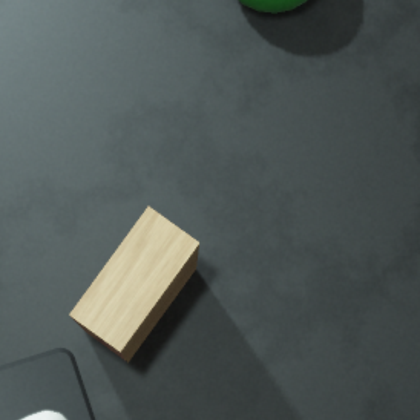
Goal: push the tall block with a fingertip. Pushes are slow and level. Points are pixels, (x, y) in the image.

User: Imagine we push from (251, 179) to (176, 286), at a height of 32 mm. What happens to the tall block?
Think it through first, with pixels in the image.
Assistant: In the image, it goes mostly down.
The center of mass is at (137, 290).
The push's line passes right of the center of mass.
Pushing down, right of the center of mass, turns it clockwise.
Answer: It slides, and turns clockwise by about 20° (seen from above).
